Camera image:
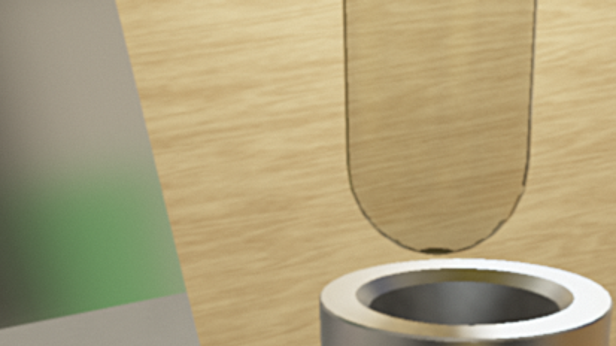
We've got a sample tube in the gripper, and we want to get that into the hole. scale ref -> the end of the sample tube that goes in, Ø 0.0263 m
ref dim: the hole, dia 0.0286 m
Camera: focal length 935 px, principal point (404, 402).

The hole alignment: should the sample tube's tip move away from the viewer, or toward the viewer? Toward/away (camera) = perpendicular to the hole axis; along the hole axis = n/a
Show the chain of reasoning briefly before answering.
Leading end at (436, 251), hole at (464, 293)
Gap along the axis ≈ 5.8 mm
Pushed straight in, it lands at (436, 289)
Its miss has a component of 3.5 px away from the viewer
Scale that way ≈ 1.77 px/mm
Offset = 3.5 / 1.77 = 2.0 mm
=> toward
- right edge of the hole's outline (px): (560, 294)
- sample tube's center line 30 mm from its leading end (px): (439, 34)
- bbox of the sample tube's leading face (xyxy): [419, 247, 454, 255]
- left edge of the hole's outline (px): (368, 292)
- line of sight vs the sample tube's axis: 77 deg
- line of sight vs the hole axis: 75 deg
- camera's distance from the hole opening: 14.0 cm
